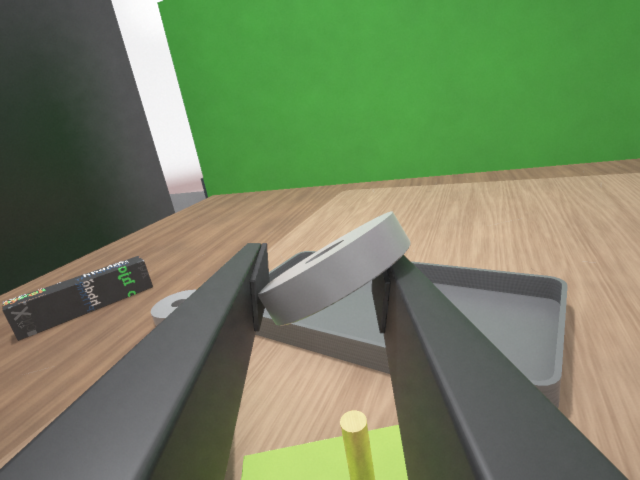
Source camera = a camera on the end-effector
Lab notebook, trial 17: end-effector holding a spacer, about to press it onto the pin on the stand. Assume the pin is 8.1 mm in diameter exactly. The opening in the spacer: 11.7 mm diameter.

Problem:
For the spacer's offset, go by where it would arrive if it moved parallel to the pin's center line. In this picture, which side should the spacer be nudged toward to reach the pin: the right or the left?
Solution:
It should be nudged toward the left.
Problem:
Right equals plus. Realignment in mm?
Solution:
-3 mm
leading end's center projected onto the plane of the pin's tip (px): [363, 421]
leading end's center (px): [342, 281]
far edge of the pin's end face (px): [351, 410]
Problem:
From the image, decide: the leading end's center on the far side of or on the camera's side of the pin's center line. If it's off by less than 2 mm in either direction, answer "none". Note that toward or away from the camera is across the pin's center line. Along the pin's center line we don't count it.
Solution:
none
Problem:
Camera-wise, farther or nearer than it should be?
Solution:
Nearer
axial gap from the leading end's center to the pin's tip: 47 mm
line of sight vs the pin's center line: 44°
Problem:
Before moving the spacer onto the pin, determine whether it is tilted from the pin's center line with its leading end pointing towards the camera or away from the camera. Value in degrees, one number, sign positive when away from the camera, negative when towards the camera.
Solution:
-17
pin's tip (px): [353, 421]
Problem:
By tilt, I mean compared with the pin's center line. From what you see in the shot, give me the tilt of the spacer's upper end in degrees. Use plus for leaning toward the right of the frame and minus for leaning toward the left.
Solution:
-22°
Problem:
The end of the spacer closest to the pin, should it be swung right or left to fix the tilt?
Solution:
It should be swung left.
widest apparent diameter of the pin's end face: 27 px
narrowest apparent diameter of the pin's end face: 21 px
